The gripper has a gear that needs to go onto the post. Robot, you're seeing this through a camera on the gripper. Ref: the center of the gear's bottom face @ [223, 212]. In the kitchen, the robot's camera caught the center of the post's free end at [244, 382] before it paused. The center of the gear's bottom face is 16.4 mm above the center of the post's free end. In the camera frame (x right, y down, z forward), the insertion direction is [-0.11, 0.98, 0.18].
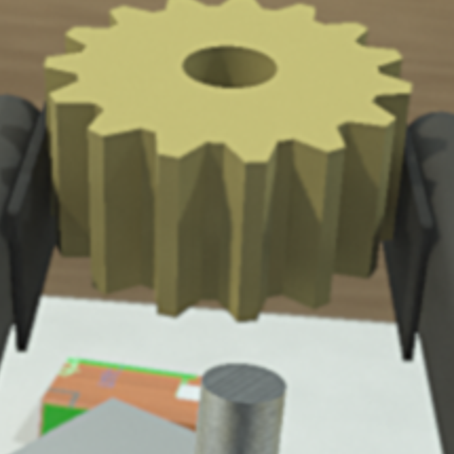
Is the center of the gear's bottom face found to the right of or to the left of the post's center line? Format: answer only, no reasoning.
left

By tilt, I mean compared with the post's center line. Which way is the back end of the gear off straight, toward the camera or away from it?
Toward the camera, by 16°.

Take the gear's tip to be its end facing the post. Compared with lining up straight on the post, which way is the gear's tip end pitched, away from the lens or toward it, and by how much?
Away from the lens, 16°

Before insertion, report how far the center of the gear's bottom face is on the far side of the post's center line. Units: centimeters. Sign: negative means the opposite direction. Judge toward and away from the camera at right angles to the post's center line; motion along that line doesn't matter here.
0.18

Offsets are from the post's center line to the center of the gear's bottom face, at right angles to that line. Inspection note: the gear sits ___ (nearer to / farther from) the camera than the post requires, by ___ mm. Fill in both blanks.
Farther from, 1.8 mm

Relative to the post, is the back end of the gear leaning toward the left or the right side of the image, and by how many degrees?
Toward the left side, 3 degrees

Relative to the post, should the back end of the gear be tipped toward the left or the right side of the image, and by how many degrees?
Toward the right side, 3 degrees
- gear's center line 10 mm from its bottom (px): [227, 121]
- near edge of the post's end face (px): [242, 402]
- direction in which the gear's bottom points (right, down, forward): [-0.06, 0.89, 0.45]
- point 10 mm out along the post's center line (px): [254, 285]
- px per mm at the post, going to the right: 10.2
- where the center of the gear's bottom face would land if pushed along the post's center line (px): [207, 370]
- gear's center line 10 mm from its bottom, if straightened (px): [234, 111]
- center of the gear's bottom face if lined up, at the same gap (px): [261, 221]
